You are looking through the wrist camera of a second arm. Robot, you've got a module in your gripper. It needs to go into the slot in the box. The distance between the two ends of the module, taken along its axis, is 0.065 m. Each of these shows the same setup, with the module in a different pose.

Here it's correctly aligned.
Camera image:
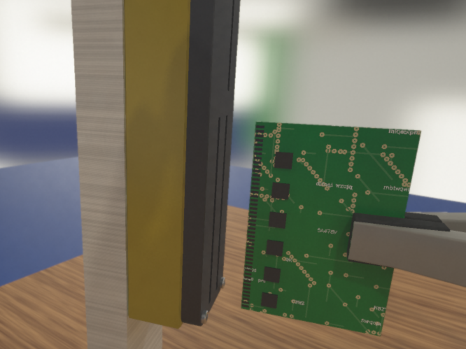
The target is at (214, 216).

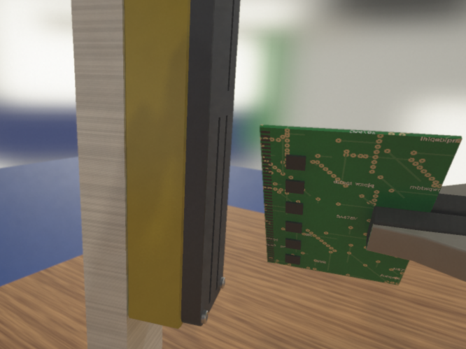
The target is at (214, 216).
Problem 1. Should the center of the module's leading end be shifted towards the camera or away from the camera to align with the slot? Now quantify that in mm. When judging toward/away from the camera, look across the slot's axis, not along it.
Away, 2.6 mm
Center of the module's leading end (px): (264, 206)
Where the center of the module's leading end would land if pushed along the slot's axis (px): (215, 200)
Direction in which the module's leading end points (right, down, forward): [-0.93, -0.13, 0.35]

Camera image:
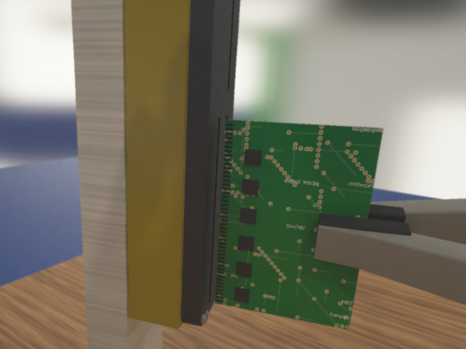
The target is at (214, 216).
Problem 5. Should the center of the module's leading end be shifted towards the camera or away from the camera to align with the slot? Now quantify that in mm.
Away, 0.1 mm
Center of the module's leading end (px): (220, 217)
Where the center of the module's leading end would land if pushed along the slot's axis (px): (214, 216)
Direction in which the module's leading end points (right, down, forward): [-0.95, -0.12, 0.30]
